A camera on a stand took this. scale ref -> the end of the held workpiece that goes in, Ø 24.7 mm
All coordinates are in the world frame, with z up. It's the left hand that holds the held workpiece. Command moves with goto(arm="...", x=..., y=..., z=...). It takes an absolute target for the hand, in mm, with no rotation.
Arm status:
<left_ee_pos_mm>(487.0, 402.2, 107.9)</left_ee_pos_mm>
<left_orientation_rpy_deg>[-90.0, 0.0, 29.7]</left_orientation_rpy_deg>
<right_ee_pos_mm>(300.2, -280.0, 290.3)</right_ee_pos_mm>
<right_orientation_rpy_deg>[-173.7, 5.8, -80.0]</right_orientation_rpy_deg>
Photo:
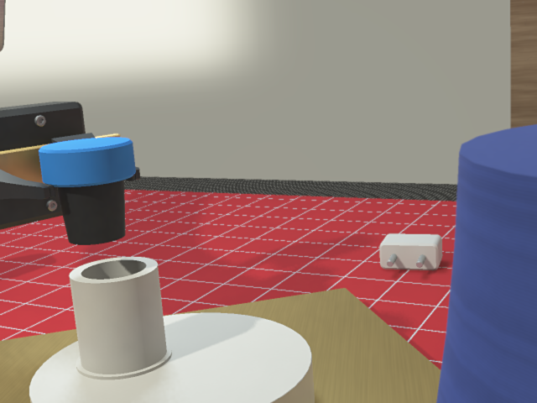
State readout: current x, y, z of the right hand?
(300.2, -280.0, 290.3)

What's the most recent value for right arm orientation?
[-173.7, 5.8, -80.0]
